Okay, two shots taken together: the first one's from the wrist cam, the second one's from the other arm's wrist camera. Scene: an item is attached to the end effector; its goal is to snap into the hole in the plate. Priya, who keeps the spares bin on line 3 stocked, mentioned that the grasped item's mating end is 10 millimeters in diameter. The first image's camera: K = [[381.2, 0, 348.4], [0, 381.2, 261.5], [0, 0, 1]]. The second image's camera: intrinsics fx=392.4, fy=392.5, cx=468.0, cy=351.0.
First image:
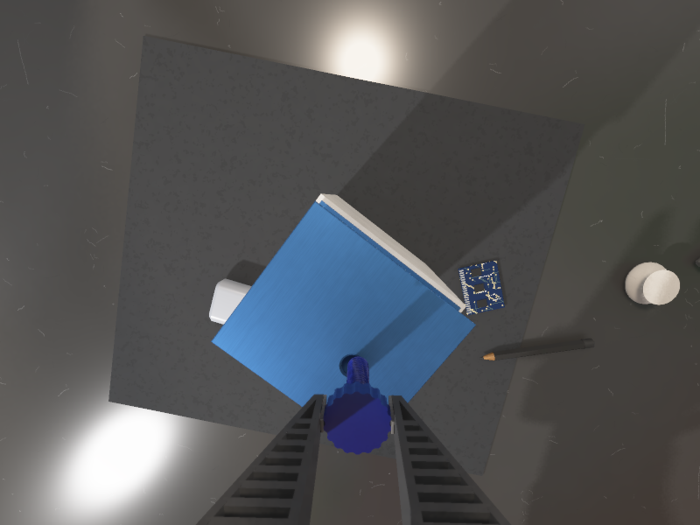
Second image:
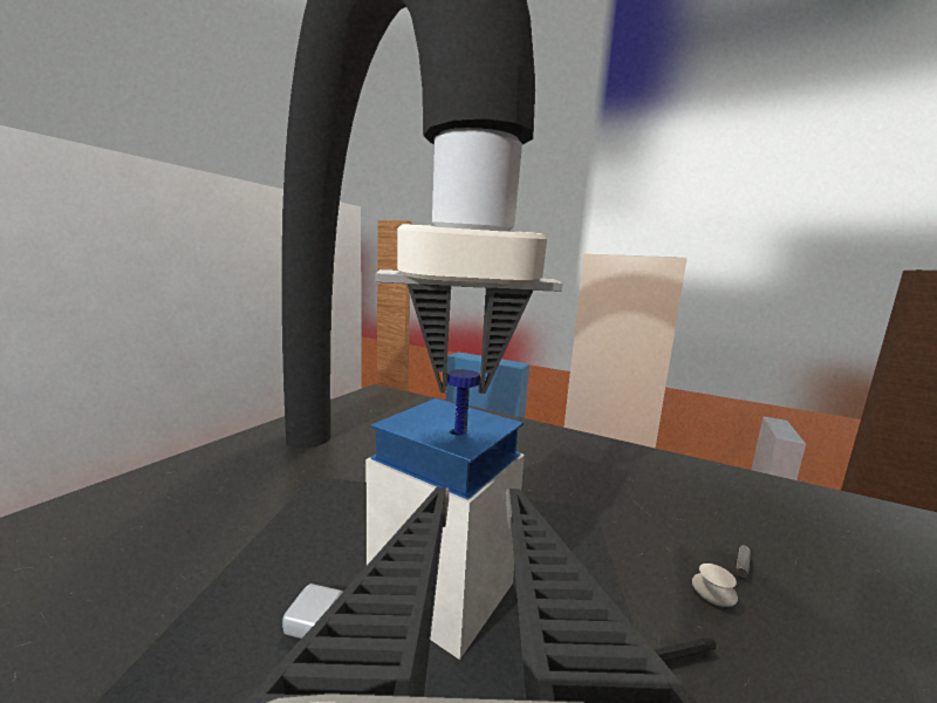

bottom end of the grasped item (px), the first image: (358, 365)
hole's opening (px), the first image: (352, 366)
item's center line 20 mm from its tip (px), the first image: (357, 386)
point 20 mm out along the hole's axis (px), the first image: (351, 387)
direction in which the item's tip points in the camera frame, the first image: [0.03, -0.17, 0.99]
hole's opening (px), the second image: (457, 431)
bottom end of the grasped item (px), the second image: (460, 431)
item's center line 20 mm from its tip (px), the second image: (462, 406)
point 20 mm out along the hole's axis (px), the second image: (458, 407)
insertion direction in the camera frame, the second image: [-0.05, 0.98, 0.21]
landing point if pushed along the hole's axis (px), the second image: (460, 431)
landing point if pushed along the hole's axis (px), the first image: (358, 365)
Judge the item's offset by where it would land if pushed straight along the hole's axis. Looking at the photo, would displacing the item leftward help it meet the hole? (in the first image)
Yes
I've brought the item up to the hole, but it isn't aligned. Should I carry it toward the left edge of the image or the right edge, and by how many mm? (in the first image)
The left edge, 2.8 mm
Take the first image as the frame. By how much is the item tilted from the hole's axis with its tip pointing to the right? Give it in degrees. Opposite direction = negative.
0.0
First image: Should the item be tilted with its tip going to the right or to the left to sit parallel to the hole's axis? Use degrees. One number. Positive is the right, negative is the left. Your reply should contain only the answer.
0.0
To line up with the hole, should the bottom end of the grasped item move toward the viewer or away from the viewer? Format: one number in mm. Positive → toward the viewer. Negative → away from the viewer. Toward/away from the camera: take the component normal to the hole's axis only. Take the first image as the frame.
-0.3
